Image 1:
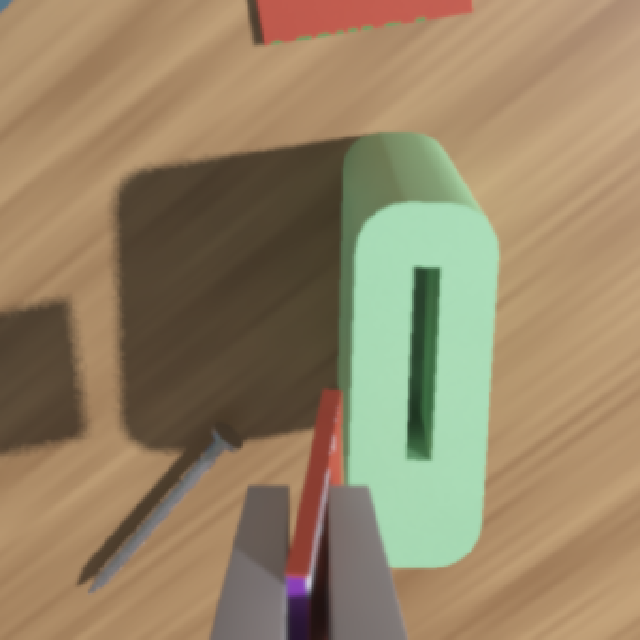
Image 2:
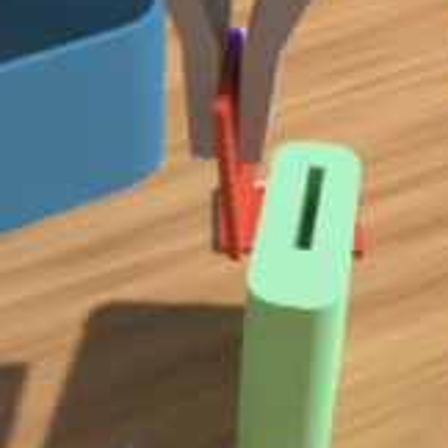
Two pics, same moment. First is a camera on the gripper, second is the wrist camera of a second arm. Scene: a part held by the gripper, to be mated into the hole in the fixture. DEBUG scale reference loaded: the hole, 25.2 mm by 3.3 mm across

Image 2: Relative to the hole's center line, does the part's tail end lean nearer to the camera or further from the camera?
nearer
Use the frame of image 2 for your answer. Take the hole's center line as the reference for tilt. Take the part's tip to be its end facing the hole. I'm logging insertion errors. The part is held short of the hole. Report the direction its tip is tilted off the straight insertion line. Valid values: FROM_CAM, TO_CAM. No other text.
FROM_CAM
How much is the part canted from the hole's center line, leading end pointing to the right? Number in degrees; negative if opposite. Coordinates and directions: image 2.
+7
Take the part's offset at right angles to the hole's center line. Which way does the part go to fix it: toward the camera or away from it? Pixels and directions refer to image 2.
Away from the camera, 11.1 mm.
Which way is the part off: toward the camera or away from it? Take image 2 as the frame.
Toward the camera, 11.1 mm.
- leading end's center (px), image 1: (332, 479)
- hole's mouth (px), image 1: (422, 366)
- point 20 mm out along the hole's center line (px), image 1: (445, 449)
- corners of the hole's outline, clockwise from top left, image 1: (413, 266), (441, 267), (431, 460), (405, 460)
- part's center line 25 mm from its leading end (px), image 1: (307, 632)
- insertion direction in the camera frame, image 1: [0.00, -0.24, 0.97]
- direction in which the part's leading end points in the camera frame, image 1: [0.12, -0.30, 0.95]
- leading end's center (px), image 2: (243, 214)
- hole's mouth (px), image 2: (309, 206)
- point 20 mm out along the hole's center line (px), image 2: (317, 117)
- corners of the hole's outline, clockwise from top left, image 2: (308, 165), (325, 167), (311, 251), (292, 248)
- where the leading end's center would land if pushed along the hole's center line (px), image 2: (242, 239)
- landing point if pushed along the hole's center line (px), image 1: (330, 455)
